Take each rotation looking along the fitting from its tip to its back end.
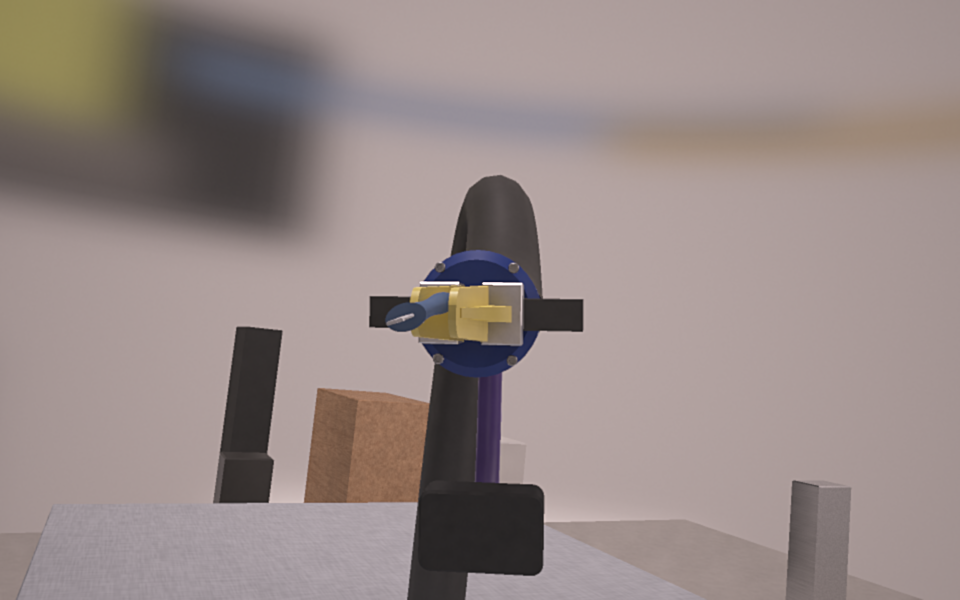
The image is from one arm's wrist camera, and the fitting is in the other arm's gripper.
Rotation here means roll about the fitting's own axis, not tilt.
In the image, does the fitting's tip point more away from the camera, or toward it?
toward
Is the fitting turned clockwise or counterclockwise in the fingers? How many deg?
17.7° counterclockwise
